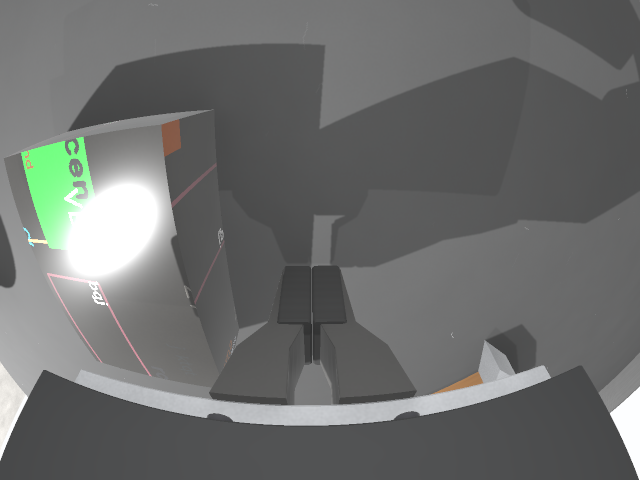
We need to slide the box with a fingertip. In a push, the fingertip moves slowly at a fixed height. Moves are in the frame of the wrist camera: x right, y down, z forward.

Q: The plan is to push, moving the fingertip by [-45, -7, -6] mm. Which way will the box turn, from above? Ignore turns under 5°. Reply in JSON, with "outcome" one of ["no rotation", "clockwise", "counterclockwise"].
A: {"outcome": "no rotation"}
